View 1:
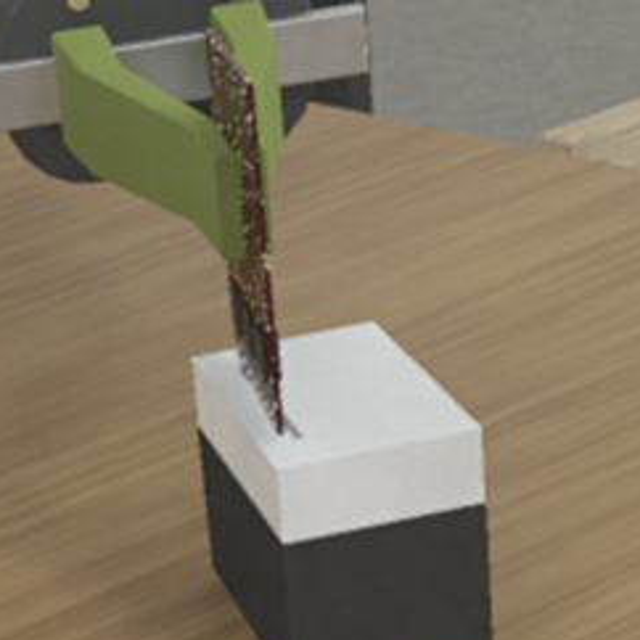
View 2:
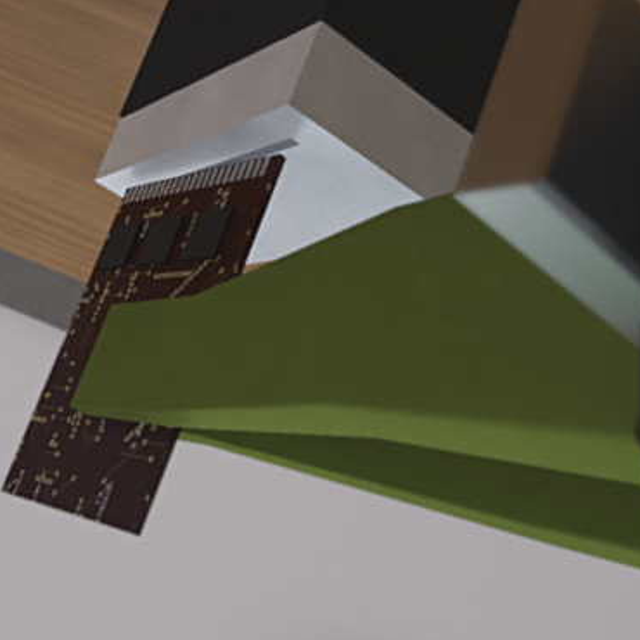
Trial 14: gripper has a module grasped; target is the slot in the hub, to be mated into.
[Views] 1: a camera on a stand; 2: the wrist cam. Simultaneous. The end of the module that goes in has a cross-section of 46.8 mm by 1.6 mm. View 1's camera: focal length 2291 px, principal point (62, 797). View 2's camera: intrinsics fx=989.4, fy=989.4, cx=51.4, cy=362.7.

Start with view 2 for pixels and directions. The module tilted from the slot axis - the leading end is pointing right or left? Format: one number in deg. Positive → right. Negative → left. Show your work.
Leading end at (198, 174)
50 mm back along its center line: (100, 415)
If it were straight, that would be at (100, 415)
The difference has a component of 0.0 px right
At about 5.55 px/mm, that's 0.0 / 5.55 = 0.0 mm
Its back end leans asin(0.0 / 50) = 0° that way
=> 0
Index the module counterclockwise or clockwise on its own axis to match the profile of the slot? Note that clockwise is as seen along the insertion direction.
Counterclockwise
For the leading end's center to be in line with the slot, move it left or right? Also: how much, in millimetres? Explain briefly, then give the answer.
Leading end at (198, 174), slot at (215, 168)
Gap along the axis ≈ 2.0 mm
Pushed straight in, it lands at (202, 164)
Its miss has a component of 13.9 px left
Scale that way ≈ 5.29 px/mm
Offset = 13.9 / 5.29 = 2.6 mm
=> Right, 2.6 mm
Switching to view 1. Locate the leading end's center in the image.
(259, 394)
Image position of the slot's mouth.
(267, 398)
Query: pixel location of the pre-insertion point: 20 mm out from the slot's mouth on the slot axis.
(259, 305)
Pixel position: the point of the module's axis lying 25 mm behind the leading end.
(248, 276)
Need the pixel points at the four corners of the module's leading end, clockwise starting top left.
(236, 357), (244, 356), (284, 434), (276, 436)
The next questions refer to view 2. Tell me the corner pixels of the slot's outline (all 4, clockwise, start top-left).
(148, 186), (290, 137), (300, 144), (156, 191)
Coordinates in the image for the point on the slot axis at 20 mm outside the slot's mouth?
(178, 262)
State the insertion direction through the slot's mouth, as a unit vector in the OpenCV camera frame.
[0.38, -0.91, 0.18]
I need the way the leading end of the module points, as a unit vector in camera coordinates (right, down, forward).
[0.38, -0.91, 0.18]
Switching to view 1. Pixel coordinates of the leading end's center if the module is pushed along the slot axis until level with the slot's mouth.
(260, 403)
